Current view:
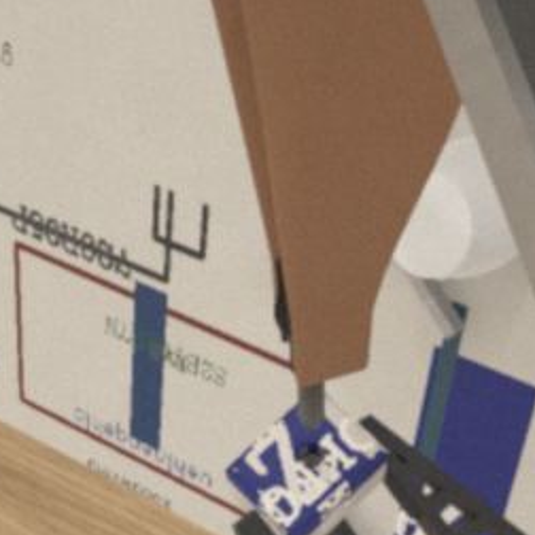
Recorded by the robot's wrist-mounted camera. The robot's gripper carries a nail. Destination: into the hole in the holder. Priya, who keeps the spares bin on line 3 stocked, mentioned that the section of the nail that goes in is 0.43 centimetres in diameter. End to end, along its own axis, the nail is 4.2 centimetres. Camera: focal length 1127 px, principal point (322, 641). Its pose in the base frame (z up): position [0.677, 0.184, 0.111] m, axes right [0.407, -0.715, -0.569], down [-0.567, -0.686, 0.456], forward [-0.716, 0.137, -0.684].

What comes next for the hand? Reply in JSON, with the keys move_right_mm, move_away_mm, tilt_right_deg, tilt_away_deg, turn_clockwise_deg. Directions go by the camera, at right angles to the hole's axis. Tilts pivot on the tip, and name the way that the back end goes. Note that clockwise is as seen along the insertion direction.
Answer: {"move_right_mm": 0.0, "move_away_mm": 0.0, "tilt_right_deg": 0, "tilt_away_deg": 0, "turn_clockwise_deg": 0}

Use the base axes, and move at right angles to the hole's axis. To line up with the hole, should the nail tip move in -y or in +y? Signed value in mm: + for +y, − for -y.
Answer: 0.0

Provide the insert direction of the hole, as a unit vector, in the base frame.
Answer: [-0.81, 0.00, -0.58]

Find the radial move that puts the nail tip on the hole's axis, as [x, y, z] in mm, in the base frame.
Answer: [0.0, 0.0, 0.0]
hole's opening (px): (312, 453)
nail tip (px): (311, 429)
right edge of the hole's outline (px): (325, 452)
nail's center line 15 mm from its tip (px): (311, 392)
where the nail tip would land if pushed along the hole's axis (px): (312, 453)
